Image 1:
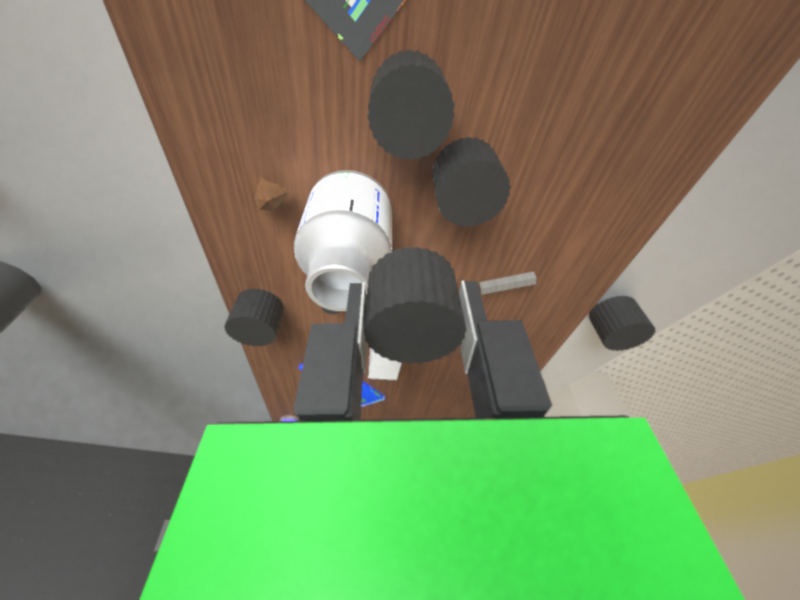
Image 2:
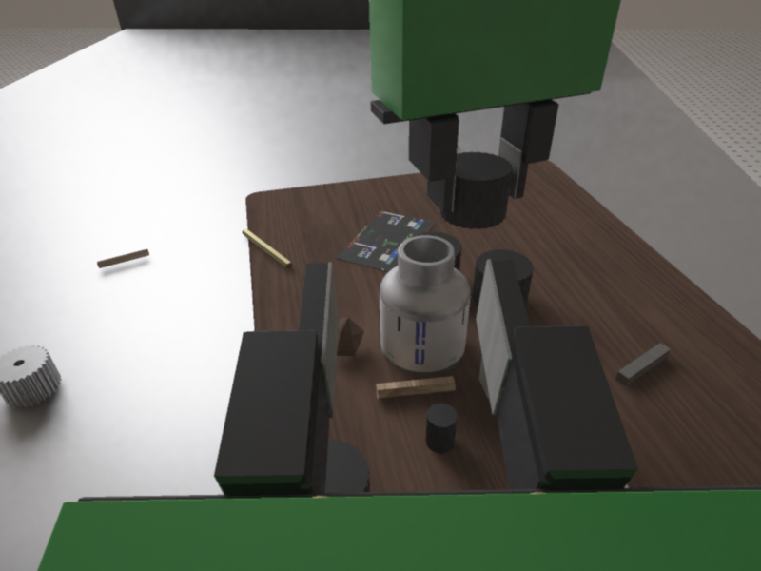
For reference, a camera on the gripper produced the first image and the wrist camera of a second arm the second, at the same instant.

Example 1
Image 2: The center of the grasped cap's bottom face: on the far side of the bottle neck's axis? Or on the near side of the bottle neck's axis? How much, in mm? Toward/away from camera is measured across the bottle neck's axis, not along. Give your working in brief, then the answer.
Image 2: leading end at [472, 212], bottle neck at [426, 249]
Image 1: leading end at [411, 282], bottle neck at [338, 290]
Let g be the gap along the axis, d the offset away from image 2's camera, and s the offset to the right in image 2
s ≈ 25.4 mm
In image 2 it looks 23.1 mm out along the axis: 0.84 g + 0.54 d - 0.03 s = 23.1
In image 1 it looks -9.0 mm out along the axis: 0.72 g - 0.67 d + 0.17 s = -9.0
Solving: g = 9.2 mm, d = 29.8 mm
Answer: far side, 29.8 mm

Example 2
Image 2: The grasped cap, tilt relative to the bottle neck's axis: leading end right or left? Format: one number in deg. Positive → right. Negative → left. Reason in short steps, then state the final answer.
Leading end at [472, 212]
30 mm back along its center line: [477, 166]
If it were straight, that would be at [477, 166]
The difference has a component of 0.2 px left
At about 1.78 px/mm, that's 0.2 / 1.78 = 0.1 mm
Its tail end leans asin(0.1 / 30) = 0° that way
Answer: 0

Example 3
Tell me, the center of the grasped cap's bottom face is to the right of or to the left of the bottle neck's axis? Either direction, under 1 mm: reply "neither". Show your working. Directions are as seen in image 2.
Leading end at [472, 212], bottle neck at [426, 249]
Gap along the axis ≈ 9.2 mm
Pushed straight on, it lands at [471, 226]
Its miss has a component of 43.1 px right
Scale that way ≈ 1.7 px/mm
Offset = 43.1 / 1.7 = 25.4 mm
Answer: right
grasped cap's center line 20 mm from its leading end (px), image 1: [413, 315]
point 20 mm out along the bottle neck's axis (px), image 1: [333, 321]
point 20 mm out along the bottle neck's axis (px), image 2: [427, 219]
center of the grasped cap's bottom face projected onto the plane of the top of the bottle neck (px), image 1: [410, 268]

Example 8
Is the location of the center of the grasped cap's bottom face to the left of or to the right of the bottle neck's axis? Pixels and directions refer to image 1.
right

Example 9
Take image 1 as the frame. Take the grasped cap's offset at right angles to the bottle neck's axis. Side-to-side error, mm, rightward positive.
34.6 mm
